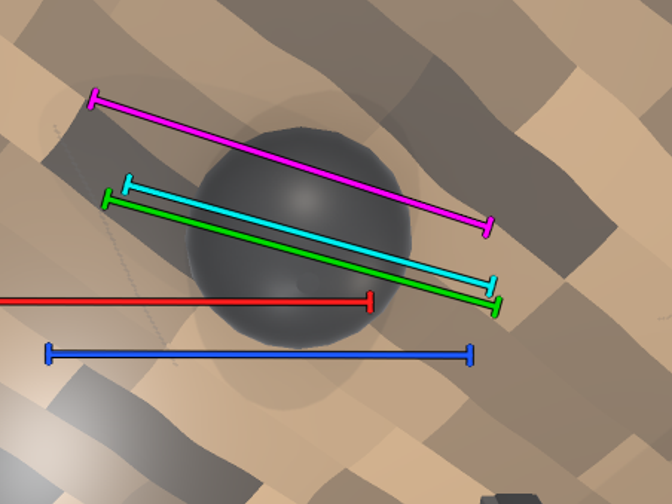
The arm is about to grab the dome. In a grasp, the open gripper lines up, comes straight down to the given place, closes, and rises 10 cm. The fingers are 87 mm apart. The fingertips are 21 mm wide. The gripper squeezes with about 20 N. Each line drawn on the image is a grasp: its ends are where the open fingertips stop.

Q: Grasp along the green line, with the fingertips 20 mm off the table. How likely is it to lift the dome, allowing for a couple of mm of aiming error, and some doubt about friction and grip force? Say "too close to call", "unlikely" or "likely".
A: unlikely
